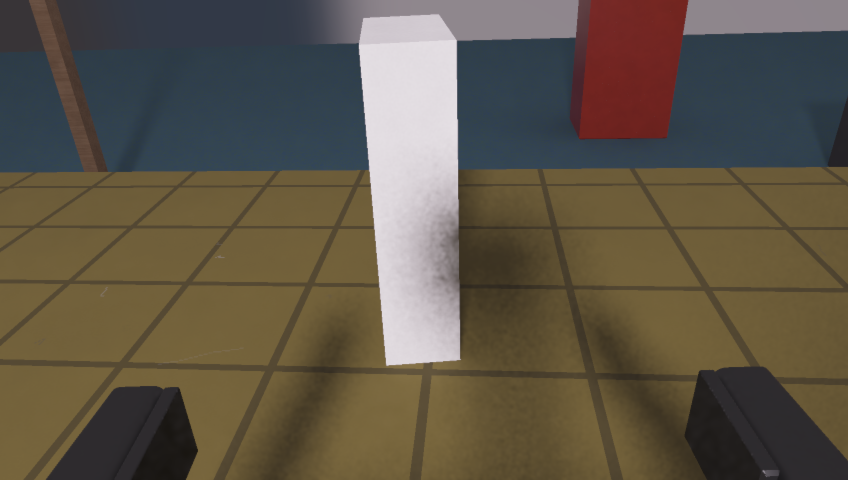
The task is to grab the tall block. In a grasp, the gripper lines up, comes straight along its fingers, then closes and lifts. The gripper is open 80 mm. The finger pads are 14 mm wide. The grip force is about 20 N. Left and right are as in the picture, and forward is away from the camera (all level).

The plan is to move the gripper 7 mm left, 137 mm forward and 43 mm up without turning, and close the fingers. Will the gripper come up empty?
No

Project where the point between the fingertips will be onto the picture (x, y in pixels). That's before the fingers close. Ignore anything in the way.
(404, 14)
